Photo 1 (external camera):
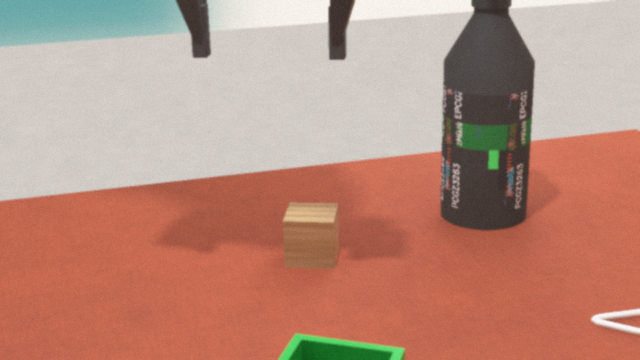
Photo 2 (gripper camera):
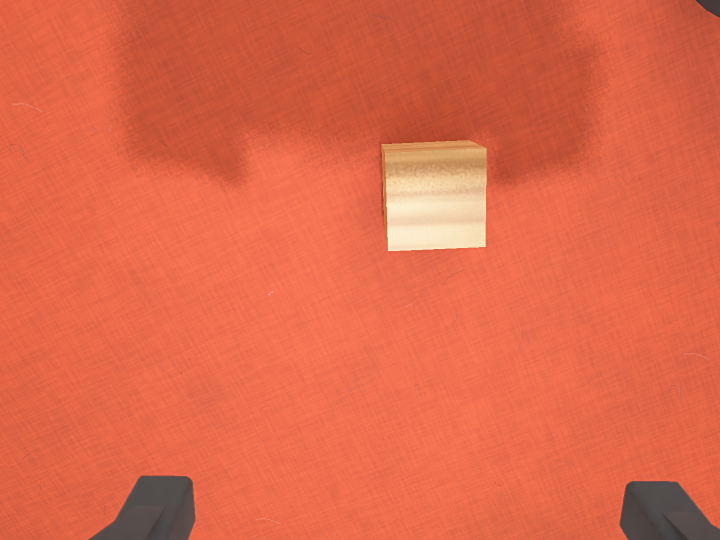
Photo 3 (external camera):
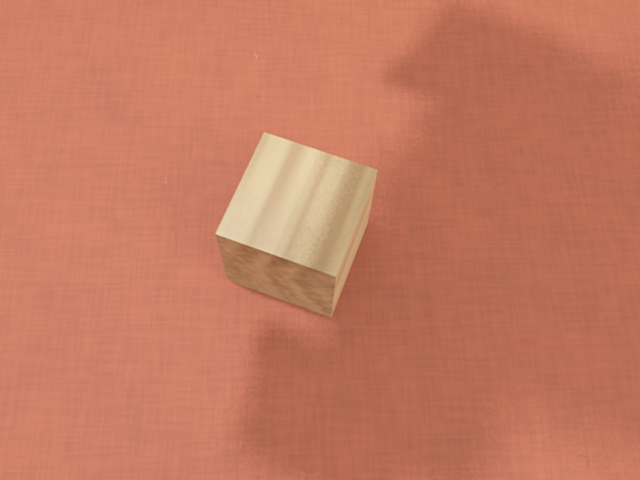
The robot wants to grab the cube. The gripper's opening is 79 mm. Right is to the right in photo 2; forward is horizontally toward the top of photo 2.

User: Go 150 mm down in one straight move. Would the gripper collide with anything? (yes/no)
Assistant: no
